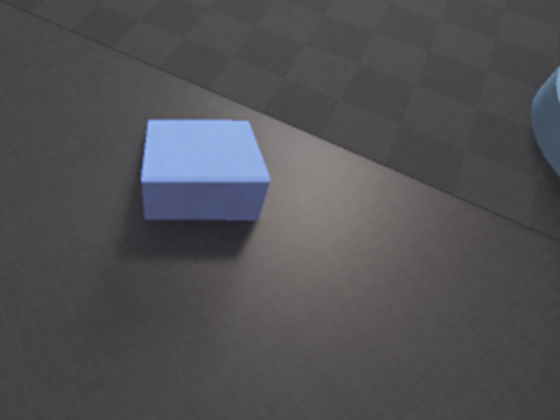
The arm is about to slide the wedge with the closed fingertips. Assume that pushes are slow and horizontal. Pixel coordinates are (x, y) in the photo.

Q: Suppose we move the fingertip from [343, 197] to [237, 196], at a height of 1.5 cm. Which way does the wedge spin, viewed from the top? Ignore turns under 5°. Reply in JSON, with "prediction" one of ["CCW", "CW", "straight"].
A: {"prediction": "CW"}
